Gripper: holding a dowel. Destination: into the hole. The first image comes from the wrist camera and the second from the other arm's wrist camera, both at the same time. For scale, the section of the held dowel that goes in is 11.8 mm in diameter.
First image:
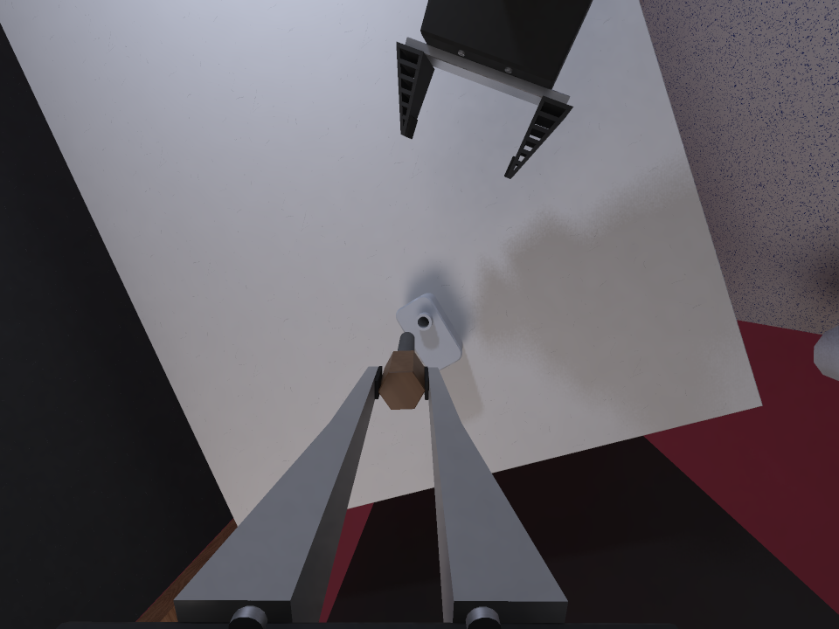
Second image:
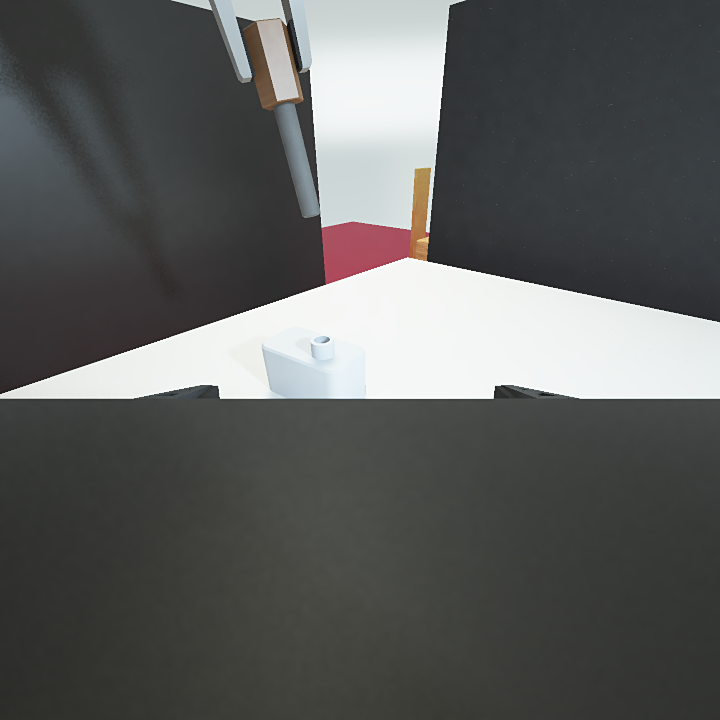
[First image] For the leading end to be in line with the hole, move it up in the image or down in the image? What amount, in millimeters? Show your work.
Leading end at [407, 338], hole at [423, 322]
Gap along the axis ≈ 89.4 mm
Pushed straight in, it lands at [423, 320]
Its miss has a component of 1.9 px up in the image
Scale that way ≈ 0.91 px/mm
Offset = 1.9 / 0.91 = 2.1 mm
So: Down, 2.1 mm
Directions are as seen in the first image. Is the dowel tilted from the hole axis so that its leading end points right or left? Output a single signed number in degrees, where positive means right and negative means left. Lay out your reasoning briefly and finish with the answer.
Leading end at [407, 338]
50 mm back along its center line: [404, 362]
If it were straight, that would be at [391, 356]
The difference has a component of 12.7 px right
At about 1.57 px/mm, that's 12.7 / 1.57 = 8.1 mm
Its back end leans asin(8.1 / 50) = 9° that way, so its leading end points left
So: -9
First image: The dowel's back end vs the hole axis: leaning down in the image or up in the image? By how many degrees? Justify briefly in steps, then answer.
Leading end at [407, 338]
50 mm back along its center line: [404, 362]
If it were straight, that would be at [391, 356]
The difference has a component of 6.0 px down in the image
At about 1.56 px/mm, that's 6.0 / 1.56 = 3.8 mm
Its back end leans asin(3.8 / 50) = 4° that way, so its leading end points up in the image
So: Down, 4°
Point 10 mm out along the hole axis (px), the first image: [421, 323]
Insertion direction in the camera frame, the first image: [0.15, -0.14, 0.98]
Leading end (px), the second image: [311, 216]
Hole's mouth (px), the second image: [322, 339]
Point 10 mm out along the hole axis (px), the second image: [320, 328]
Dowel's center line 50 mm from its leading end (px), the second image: [287, 120]
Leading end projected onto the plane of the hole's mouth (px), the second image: [322, 340]
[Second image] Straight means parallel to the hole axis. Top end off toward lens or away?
away
